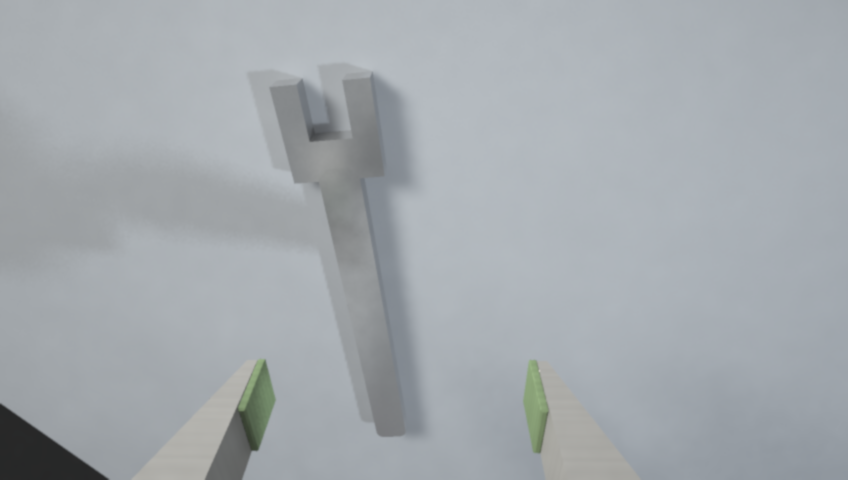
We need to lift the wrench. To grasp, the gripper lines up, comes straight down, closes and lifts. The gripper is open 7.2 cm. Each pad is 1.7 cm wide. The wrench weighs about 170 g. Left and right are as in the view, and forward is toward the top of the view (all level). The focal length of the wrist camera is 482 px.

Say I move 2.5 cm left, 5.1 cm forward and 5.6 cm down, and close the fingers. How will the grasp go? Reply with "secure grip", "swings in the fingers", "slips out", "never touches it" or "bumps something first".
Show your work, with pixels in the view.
Open fingertips: [218, 138] and [438, 136]
Their height above the table: 0.5 cm
Way in: clear.
The fingers overlap it by 0.3 cm from their tips.
Width at the pads: 3.1 cm
Once gripped, the pads press on it about 5° from head-on.
Weight: about 170 g
Center of mass: [362, 278], 5.7 cm horizontally from the middle of where it's gripped
The pads can hold that.
Answer: secure grip

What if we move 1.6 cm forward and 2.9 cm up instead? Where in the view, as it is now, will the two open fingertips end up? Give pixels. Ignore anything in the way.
[221, 430] and [555, 432]

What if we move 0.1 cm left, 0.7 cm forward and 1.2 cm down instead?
[274, 331] and [517, 331]

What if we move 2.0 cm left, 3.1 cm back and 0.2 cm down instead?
[227, 440] and [450, 442]

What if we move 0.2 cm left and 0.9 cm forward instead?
[257, 355] and [520, 356]

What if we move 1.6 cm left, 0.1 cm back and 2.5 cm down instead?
[244, 321] and [463, 322]
